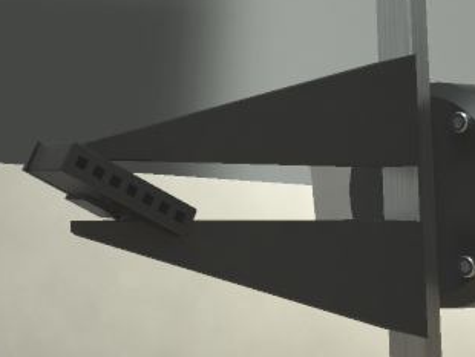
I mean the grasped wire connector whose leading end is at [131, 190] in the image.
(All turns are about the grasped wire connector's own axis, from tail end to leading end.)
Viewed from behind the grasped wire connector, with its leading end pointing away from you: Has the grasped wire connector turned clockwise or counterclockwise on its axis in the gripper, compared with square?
Counterclockwise
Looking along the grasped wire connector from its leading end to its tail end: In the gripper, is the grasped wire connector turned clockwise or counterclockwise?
Clockwise
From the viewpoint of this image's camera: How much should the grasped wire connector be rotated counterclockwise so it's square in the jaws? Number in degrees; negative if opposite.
25
